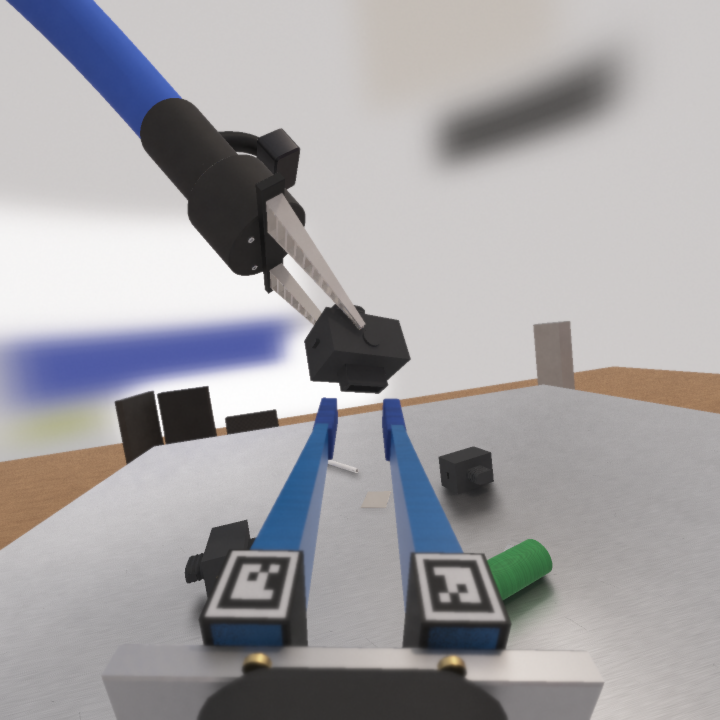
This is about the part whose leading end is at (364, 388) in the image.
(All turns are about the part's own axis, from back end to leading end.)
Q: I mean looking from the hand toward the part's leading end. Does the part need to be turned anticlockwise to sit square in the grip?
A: no
